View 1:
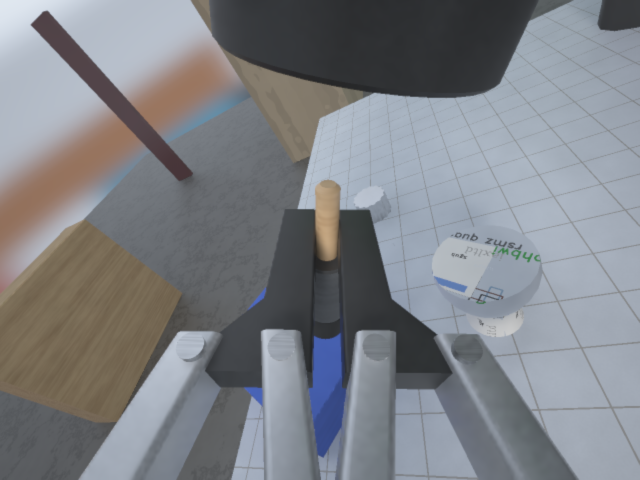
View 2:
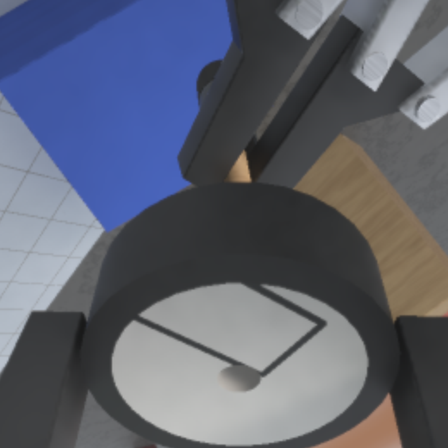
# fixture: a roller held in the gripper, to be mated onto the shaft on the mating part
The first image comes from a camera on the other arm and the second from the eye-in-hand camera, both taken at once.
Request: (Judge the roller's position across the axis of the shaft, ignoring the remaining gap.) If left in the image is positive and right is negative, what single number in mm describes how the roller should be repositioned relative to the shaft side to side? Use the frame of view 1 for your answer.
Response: +4.1 mm
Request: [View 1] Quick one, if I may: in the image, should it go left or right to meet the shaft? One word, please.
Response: left
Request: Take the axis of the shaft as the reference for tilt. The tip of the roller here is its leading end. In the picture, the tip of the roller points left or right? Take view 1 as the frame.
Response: left
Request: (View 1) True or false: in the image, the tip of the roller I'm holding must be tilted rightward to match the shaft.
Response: True
